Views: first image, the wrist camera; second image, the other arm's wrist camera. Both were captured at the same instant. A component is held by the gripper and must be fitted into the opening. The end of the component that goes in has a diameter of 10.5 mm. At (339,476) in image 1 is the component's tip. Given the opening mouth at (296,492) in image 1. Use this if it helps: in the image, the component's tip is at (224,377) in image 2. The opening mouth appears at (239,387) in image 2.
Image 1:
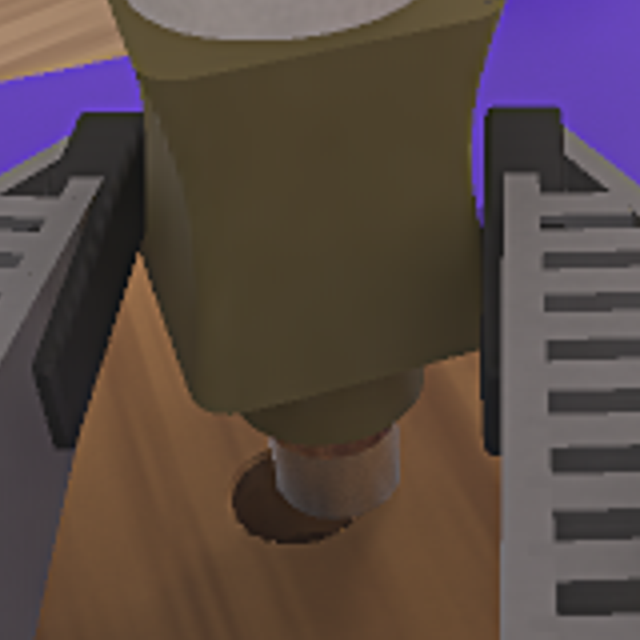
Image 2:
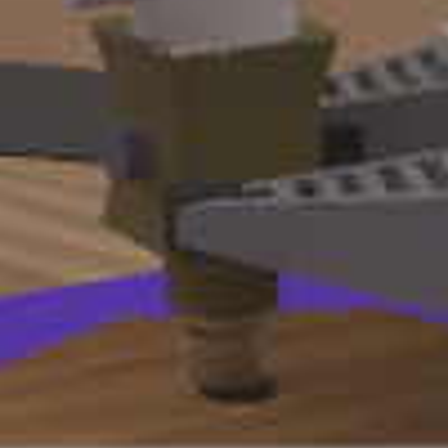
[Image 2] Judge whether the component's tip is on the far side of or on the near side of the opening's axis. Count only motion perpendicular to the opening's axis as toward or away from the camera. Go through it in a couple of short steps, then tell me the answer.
Image 2: tip at (224,377), opening at (239,387)
Image 1: tip at (339,476), opening at (296,492)
Let g be the gap along the axis, d the offset away from image 2's camera, and s the offset to the right in image 2
s ≈ -2.1 mm
In image 2 it looks 1.4 mm out along the axis: 0.93 g + 0.36 d = 1.4
In image 1 it looks 3.7 mm across the axis (right is positive): 0.94 d - 0.33 s = 3.7
Solving: g = 0.3 mm, d = 3.2 mm
Answer: far side
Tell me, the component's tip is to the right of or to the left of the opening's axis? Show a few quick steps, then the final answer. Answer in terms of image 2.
Tip at (224,377), opening at (239,387)
Gap along the axis ≈ 0.2 mm
Pushed straight in, it lands at (224,379)
Its miss has a component of 15.3 px left
Scale that way ≈ 7.33 px/mm
Offset = 15.3 / 7.33 = 2.1 mm
Answer: left
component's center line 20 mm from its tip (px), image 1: (315,291)
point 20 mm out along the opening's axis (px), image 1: (267,309)
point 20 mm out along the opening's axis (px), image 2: (237,246)
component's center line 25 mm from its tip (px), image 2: (219,200)
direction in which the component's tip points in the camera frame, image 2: [-0.03, 0.89, 0.46]
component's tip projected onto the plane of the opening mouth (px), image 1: (339,478)
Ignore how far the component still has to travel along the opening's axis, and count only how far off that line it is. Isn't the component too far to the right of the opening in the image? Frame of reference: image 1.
Yes
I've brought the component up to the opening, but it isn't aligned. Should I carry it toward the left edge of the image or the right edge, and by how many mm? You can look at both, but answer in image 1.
The left edge, 3.7 mm
